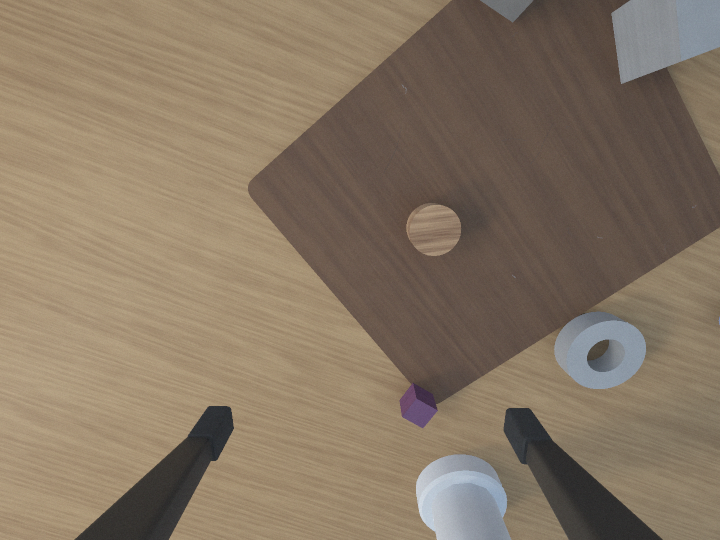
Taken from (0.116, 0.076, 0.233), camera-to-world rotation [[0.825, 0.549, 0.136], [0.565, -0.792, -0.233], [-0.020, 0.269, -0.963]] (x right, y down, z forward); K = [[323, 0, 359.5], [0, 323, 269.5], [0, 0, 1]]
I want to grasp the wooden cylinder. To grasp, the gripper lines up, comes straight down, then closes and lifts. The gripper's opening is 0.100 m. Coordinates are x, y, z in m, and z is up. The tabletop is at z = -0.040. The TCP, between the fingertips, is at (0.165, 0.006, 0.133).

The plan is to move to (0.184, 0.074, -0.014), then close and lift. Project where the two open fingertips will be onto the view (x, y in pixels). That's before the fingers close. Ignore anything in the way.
(373, 233) and (504, 232)

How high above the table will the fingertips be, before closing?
0.026 m

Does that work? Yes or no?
No
